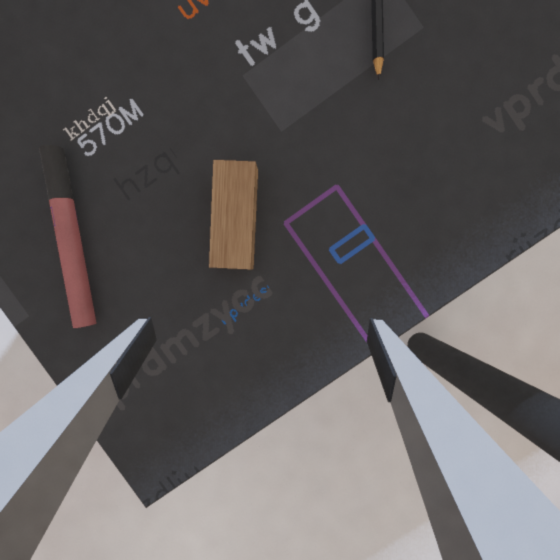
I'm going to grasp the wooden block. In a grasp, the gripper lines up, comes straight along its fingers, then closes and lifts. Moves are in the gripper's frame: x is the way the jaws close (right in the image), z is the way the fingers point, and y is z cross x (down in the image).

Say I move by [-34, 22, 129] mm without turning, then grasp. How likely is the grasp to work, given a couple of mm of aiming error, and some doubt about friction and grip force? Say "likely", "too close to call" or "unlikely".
likely
